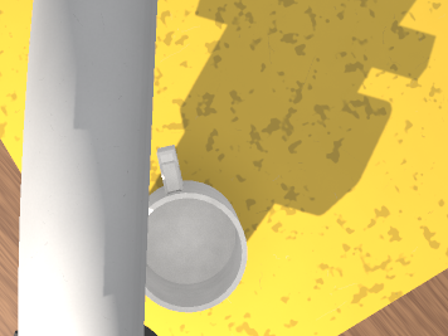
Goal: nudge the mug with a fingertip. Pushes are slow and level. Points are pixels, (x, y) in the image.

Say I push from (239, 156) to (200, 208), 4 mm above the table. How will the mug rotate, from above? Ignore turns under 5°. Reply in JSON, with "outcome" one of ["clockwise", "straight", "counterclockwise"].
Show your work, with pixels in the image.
In the image, it goes mostly down.
The center of mass is at (185, 232). Projected to the push's height, it's at (184, 226).
The push's line passes through the center of mass.
Pushing down, through the center of mass, slides it with almost no turn.
Answer: {"outcome": "straight"}
